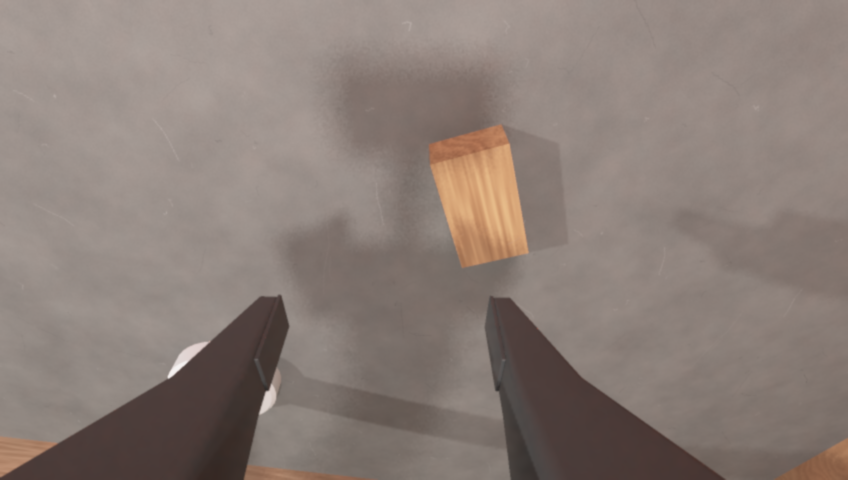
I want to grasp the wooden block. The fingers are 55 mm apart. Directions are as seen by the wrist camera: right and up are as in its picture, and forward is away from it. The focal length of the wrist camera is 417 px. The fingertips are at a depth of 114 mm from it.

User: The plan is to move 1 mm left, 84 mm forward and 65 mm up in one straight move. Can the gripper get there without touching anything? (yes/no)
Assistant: yes

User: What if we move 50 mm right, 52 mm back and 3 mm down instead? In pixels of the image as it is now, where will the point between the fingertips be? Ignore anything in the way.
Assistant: (686, 393)

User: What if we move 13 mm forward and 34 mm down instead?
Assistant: (390, 414)
